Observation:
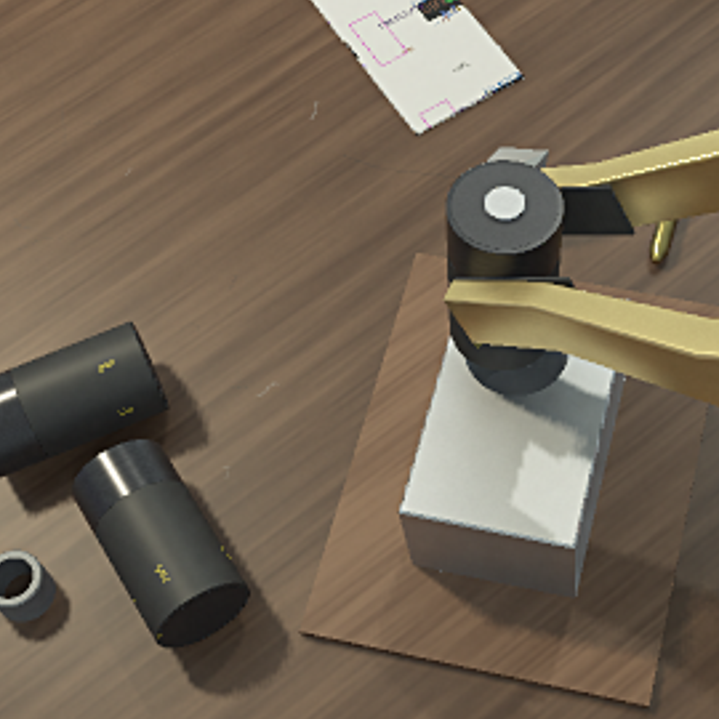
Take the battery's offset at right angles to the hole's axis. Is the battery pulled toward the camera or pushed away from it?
pushed
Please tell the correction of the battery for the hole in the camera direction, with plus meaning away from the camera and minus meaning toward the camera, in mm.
-1.6 mm
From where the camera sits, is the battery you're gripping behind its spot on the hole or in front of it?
Behind
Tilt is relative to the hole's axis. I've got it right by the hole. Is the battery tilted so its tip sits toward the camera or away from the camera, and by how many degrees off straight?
Tip toward the camera, 3°
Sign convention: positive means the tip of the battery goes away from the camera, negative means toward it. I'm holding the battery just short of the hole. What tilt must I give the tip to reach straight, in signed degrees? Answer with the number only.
3
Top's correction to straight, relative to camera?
3° toward the camera.
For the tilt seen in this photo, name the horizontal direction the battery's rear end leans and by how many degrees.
Right, 4°
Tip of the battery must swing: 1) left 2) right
2
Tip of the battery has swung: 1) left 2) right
1
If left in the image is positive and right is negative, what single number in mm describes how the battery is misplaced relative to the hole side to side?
+4.0 mm
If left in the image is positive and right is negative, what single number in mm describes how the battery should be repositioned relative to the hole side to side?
-4.0 mm
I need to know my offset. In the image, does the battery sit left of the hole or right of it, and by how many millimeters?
Left of it, 4.0 mm
